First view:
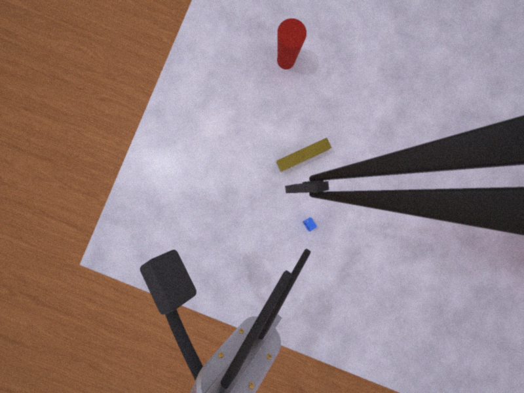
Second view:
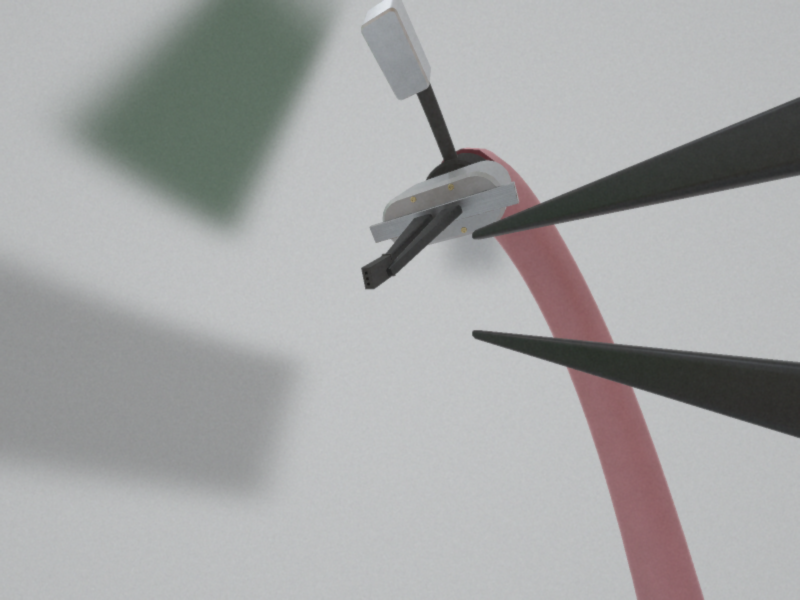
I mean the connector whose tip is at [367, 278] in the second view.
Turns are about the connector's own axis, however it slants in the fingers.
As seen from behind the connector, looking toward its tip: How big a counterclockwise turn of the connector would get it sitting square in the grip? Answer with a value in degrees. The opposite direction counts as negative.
-9
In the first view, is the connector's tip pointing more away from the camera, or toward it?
Away
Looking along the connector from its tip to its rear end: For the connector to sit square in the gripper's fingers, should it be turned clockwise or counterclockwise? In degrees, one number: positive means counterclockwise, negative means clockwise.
9
